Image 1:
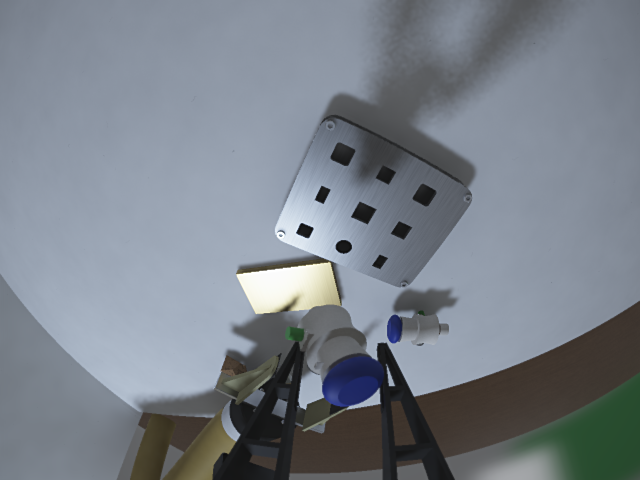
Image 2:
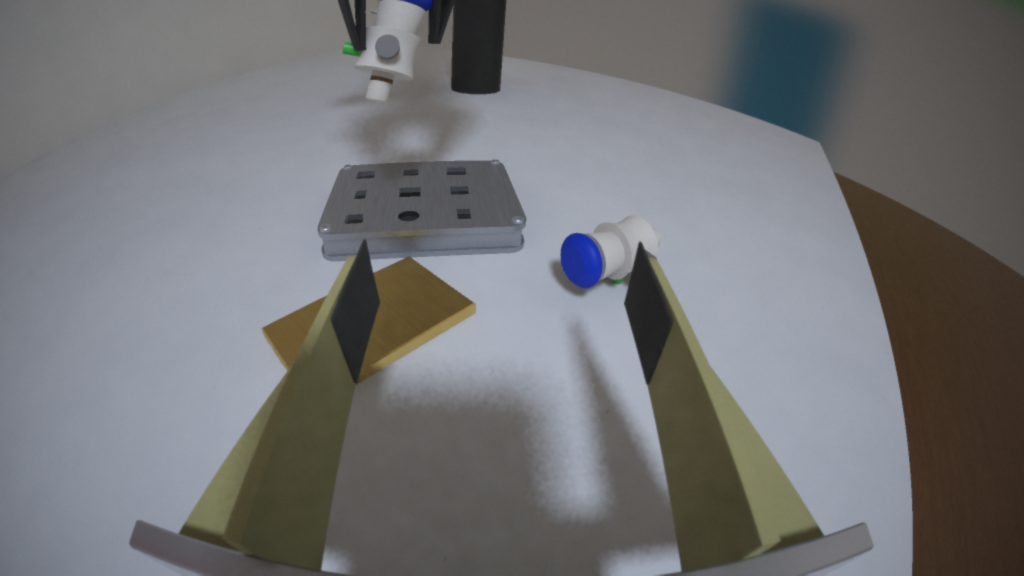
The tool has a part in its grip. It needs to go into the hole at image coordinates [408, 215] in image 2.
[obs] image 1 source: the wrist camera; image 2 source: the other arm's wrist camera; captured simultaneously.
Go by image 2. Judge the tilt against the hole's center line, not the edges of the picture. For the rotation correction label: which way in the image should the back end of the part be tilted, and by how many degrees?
Left, 16°
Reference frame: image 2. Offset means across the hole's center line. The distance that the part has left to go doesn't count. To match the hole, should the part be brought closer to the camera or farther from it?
Farther
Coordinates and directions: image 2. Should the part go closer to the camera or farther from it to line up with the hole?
Farther
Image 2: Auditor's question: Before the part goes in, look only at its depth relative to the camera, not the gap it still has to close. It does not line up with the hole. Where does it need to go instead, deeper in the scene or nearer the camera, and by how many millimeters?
Deeper in the scene, 4.4 mm
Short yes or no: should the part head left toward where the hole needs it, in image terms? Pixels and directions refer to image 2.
No
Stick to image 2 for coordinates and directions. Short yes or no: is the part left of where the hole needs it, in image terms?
Yes
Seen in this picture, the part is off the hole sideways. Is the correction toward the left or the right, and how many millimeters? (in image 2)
Toward the right, 13.2 mm
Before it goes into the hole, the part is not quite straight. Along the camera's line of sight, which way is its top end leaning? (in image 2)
Away from the camera
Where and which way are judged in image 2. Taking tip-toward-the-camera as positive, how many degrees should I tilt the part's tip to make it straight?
-18 degrees
